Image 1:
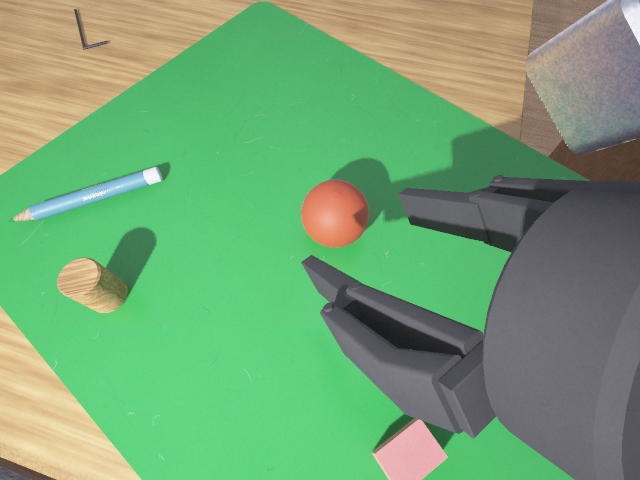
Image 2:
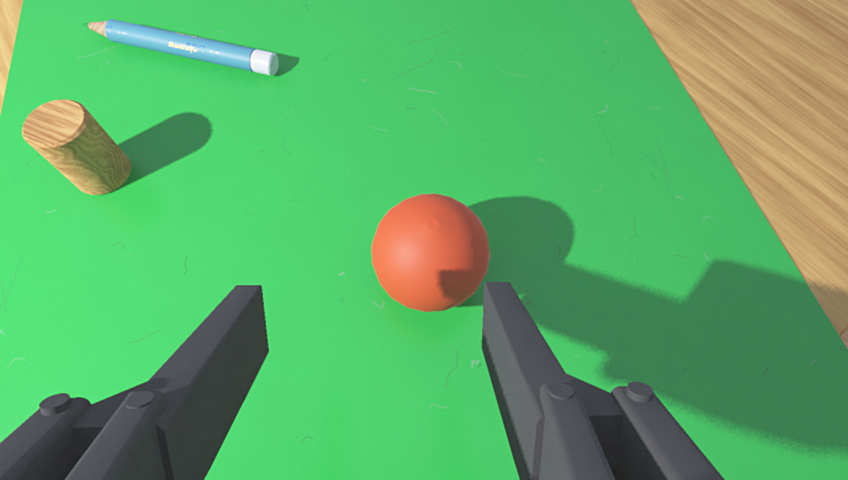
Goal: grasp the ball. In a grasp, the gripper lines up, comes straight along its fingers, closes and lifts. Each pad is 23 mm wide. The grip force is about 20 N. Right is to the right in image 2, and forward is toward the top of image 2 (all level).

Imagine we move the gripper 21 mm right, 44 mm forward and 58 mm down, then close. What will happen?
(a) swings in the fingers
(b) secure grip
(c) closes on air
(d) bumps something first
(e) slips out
b
